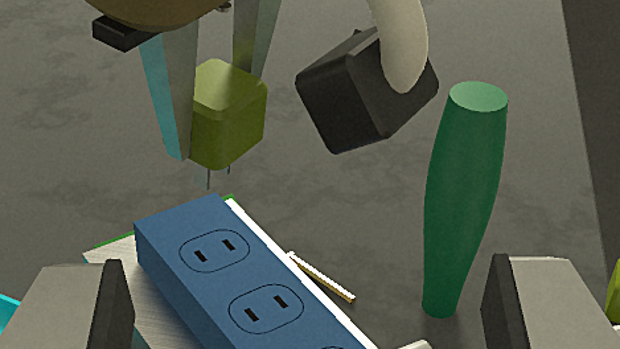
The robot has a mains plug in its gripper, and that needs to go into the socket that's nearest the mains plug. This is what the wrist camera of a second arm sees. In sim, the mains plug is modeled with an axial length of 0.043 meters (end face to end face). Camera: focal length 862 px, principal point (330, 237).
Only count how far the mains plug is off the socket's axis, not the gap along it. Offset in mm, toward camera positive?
-7.3 mm
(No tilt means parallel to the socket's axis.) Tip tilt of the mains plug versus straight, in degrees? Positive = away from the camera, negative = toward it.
+3°
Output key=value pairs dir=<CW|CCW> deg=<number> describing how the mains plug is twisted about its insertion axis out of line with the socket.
dir=CCW deg=23
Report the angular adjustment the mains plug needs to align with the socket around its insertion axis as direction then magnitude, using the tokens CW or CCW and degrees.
CW 23
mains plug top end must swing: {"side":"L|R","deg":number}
{"side":"L","deg":4}
